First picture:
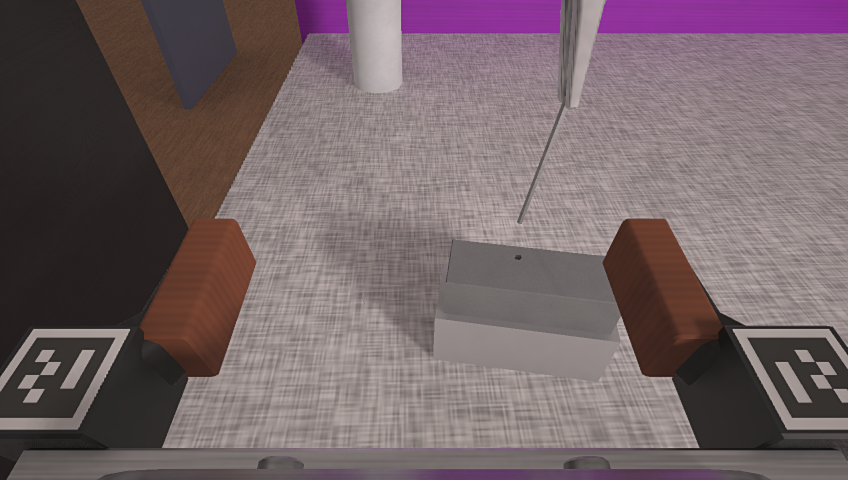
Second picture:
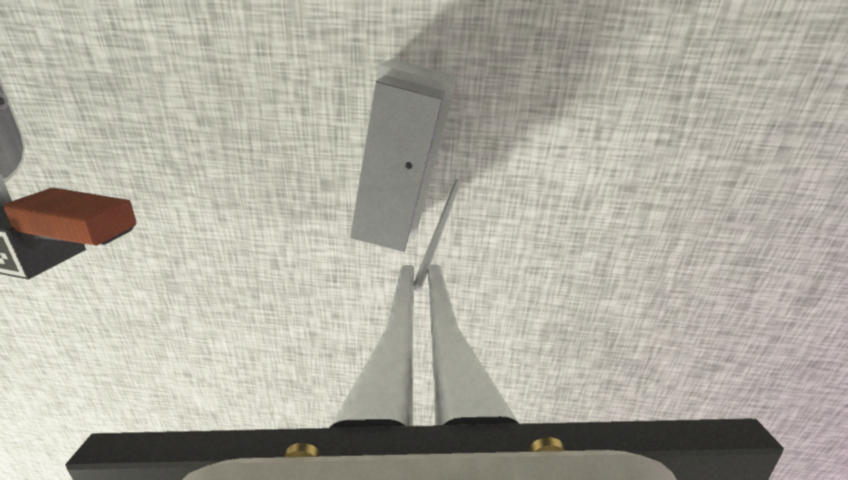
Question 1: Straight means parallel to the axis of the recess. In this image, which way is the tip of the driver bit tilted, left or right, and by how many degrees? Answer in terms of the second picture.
Right, 7 degrees

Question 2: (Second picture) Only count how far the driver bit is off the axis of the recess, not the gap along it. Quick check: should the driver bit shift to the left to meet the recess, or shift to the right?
It should shift to the left.

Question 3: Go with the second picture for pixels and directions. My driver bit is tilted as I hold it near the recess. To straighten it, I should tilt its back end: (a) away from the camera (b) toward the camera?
b

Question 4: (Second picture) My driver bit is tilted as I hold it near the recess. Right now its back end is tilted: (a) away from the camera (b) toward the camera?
a

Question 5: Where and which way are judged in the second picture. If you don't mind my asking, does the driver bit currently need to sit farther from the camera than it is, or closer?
closer

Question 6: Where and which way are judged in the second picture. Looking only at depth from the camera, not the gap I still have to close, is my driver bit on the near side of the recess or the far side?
It's on the far side.
